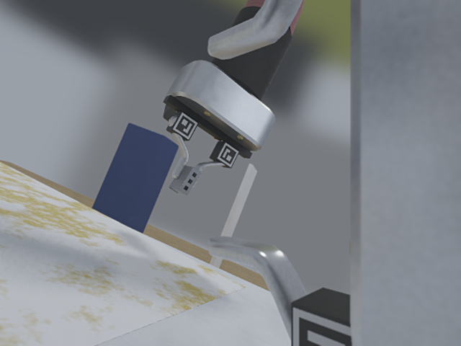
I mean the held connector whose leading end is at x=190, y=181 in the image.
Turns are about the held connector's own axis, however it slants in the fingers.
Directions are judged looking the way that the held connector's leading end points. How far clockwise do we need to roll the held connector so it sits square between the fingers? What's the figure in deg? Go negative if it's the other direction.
5.0

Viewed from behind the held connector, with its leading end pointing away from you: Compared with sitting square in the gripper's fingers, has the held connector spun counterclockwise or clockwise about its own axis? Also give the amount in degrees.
5.0° counterclockwise
